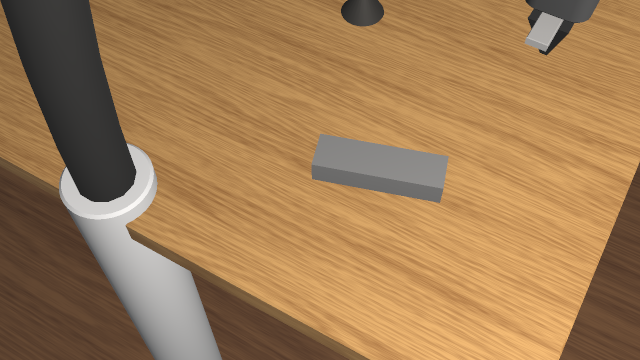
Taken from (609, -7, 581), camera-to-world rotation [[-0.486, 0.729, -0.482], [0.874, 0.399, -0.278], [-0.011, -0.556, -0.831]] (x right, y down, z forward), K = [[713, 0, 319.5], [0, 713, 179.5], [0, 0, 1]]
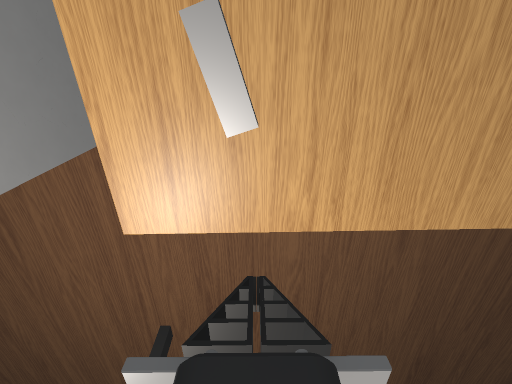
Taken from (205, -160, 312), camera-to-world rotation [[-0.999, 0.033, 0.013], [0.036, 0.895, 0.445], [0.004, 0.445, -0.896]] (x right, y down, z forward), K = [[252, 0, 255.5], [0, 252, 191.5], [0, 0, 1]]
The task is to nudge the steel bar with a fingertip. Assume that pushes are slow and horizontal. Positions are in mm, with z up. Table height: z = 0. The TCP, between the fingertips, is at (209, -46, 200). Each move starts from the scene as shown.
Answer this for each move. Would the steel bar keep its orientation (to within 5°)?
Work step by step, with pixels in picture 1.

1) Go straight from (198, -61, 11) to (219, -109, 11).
Center of mass: (379, 167)
Path: (485, 175) to (430, 171)
Looking along the push, its line passes 1 mm right of the center of mass.
That leaves almost no lever to turn it.
Answer: Yes

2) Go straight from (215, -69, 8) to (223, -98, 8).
Center of mass: (379, 167)
Path: (470, 186) to (438, 181)
The line of the push goes through the center of mass.
That leaves almost no lever to turn it.
Answer: Yes

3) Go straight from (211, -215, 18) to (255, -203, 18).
Center of mass: (379, 167)
Path: (337, 120) to (327, 156)
Looking along the push, its line passes 51 mm right of the center of mass.
Pushing on the right turns it counterclockwise.
Answer: No
